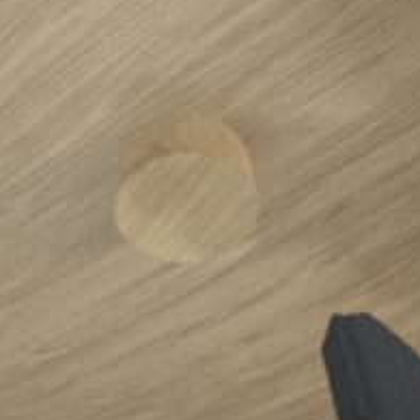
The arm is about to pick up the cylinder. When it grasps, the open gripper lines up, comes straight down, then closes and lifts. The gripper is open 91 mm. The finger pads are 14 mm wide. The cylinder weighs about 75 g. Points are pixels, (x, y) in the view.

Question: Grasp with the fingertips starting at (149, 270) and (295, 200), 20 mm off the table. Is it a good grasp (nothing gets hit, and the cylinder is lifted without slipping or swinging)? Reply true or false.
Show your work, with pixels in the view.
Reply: Way in: clear.
The fingers overlap it by 13 mm from their tips.
They only catch its edge, so the first finger pushes it aside.
Answer: false
